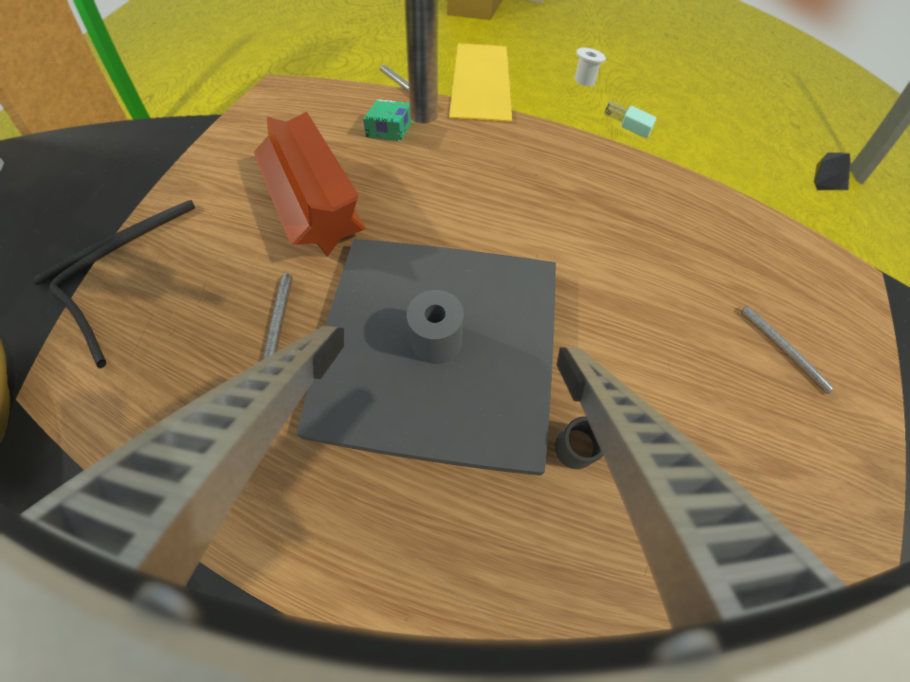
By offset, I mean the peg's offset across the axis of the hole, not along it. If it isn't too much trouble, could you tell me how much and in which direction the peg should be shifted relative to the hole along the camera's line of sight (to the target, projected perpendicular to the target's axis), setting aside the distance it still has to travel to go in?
0.7 mm away from the camera
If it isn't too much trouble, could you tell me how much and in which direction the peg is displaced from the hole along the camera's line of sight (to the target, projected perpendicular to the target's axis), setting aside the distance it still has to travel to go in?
0.7 mm toward the camera
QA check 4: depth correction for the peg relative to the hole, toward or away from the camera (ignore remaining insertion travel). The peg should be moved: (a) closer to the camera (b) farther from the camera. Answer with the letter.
b
